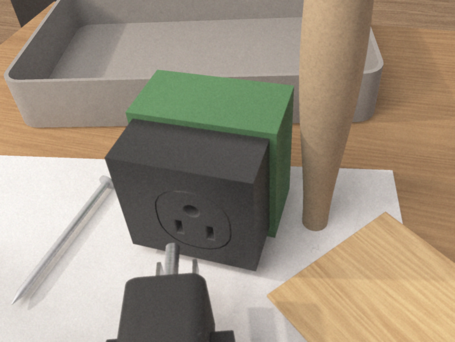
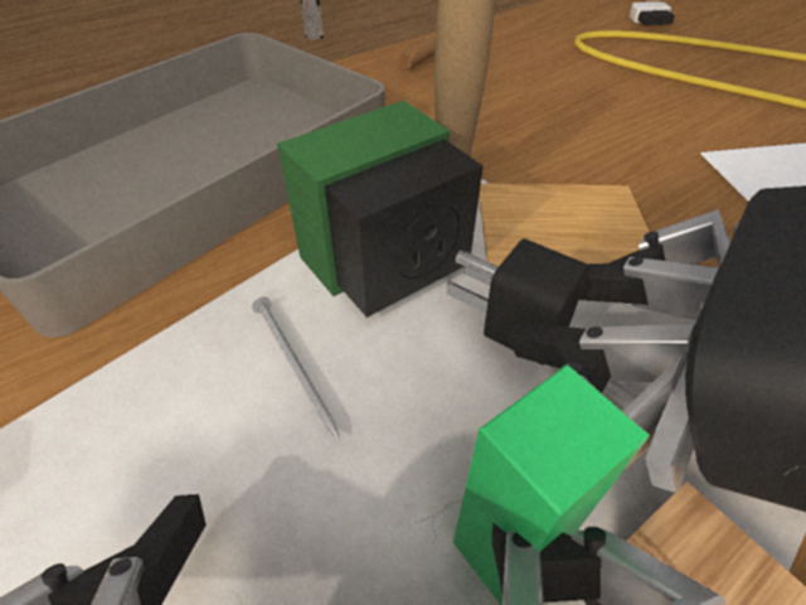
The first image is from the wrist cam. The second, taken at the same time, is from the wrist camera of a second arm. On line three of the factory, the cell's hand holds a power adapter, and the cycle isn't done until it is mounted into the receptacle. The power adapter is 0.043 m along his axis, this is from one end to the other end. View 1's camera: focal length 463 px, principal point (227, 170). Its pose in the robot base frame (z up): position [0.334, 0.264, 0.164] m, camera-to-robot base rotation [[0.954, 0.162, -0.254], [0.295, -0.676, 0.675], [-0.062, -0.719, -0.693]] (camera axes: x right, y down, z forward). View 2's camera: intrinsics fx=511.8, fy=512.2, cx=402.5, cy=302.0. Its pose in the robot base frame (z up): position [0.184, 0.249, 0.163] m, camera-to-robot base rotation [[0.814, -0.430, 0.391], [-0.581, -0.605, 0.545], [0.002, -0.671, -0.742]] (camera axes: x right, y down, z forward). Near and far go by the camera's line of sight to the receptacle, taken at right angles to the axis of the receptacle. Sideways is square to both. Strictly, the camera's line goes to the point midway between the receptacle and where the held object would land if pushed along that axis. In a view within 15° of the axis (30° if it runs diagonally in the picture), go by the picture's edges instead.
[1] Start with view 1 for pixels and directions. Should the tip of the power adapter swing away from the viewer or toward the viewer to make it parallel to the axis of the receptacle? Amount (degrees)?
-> Toward, 8 degrees
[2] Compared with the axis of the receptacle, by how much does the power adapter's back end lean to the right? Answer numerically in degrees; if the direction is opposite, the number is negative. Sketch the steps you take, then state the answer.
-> Tip at (175, 256)
30 mm back along its center line: (170, 337)
If it were straight, that would be at (139, 335)
The difference has a component of 29.2 px to the right
At about 3.29 px/mm, that's 29.2 / 3.29 = 8.9 mm
Its back end leans asin(8.9 / 30) = 17° that way, so its tip points to the left
Answer: 17
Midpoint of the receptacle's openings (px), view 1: (193, 221)
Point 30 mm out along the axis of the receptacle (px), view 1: (161, 289)
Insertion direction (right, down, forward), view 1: [0.29, -0.68, 0.68]
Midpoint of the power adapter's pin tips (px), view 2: (457, 267)
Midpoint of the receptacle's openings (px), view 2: (429, 243)
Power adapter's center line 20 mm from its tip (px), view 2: (505, 289)
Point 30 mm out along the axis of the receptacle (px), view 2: (480, 289)
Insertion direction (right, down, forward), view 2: [-0.58, -0.60, 0.54]
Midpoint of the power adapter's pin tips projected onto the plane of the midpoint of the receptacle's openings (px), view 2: (429, 242)
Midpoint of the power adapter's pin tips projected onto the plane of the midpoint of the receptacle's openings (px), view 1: (192, 220)
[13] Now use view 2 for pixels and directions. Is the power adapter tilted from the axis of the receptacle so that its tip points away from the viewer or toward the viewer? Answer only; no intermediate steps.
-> Toward
